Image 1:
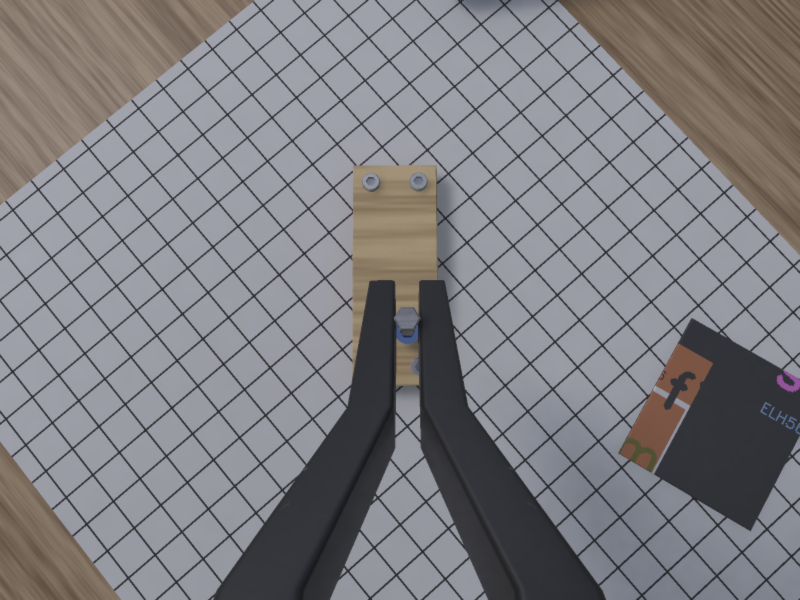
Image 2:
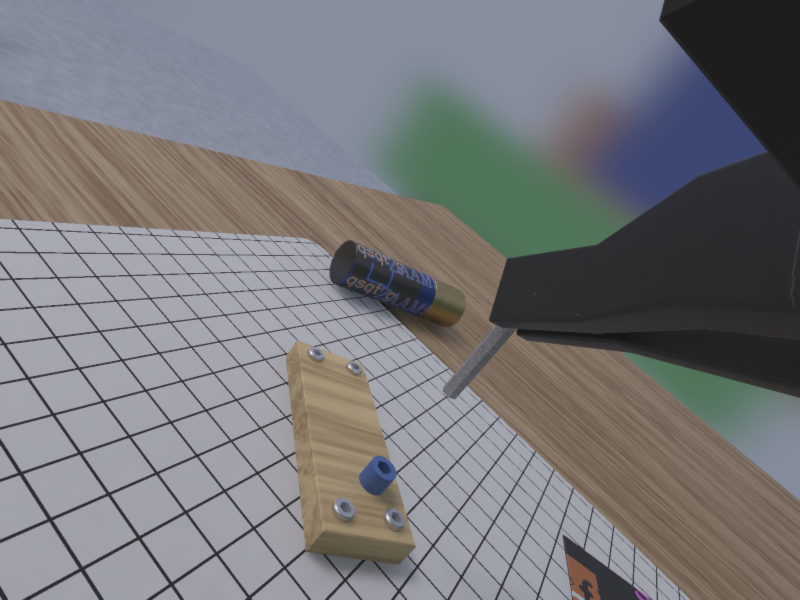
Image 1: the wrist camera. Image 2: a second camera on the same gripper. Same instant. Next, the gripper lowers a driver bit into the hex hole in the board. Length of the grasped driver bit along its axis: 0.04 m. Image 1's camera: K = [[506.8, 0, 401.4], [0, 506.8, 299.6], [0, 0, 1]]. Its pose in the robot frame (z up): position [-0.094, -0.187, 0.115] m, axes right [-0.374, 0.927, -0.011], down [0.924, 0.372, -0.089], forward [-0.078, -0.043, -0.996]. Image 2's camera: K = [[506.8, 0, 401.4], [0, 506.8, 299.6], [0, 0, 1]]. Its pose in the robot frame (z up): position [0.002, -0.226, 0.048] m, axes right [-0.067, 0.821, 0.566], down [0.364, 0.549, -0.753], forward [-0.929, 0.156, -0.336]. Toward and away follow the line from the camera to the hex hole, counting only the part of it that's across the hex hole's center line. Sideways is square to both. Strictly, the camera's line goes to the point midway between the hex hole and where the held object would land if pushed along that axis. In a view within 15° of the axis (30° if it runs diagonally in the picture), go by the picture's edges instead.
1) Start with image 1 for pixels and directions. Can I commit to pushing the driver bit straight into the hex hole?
Yes. It's lined up and straight, so push it straight in.
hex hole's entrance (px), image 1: (407, 330)
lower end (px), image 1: (407, 327)
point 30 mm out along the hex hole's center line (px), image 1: (407, 327)
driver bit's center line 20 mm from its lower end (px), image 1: (407, 324)
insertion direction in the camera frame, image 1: [0.01, 0.09, 1.00]
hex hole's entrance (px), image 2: (384, 467)
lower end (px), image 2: (448, 393)
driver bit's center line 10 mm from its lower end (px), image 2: (475, 362)
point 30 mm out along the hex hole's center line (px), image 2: (458, 381)
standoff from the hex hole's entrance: 26.1 mm
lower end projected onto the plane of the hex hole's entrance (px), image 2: (384, 467)
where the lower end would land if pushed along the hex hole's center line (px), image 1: (407, 330)
